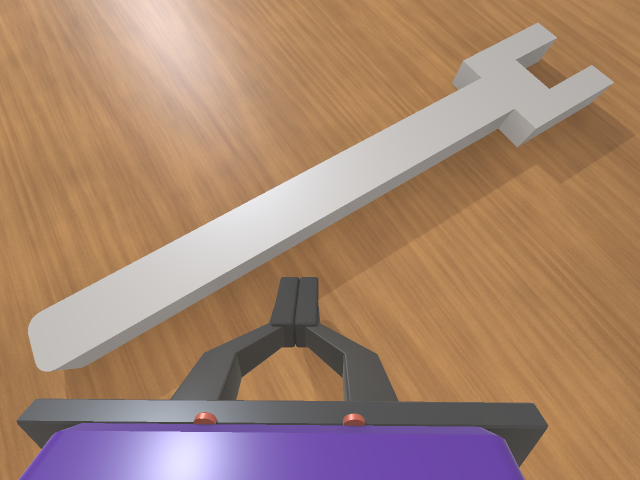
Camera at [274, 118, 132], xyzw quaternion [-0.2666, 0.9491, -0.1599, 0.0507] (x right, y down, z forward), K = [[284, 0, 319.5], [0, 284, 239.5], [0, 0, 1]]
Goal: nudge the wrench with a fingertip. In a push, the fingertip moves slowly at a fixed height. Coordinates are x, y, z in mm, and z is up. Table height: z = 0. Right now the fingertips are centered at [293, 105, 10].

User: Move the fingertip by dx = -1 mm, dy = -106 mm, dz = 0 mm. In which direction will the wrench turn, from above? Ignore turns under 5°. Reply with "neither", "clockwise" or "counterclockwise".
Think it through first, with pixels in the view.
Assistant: The push goes from [300, 287] to [408, 119].
In the view, it goes mostly up.
The center of mass is at [373, 168].
The push's line passes through the center of mass.
Pushing up, through the center of mass, slides it with almost no turn.
Answer: neither

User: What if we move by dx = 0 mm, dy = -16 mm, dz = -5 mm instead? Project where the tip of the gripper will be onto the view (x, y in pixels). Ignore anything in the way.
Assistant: [319, 259]
